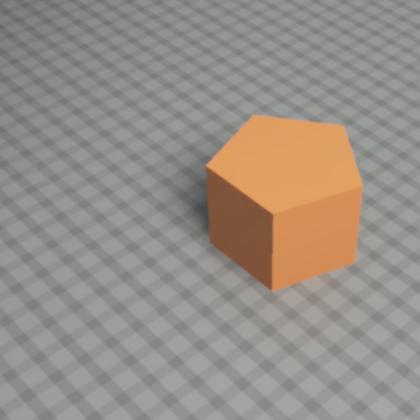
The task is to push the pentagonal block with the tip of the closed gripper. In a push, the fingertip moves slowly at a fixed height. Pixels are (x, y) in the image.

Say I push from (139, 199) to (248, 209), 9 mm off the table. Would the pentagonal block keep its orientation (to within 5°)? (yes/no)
yes
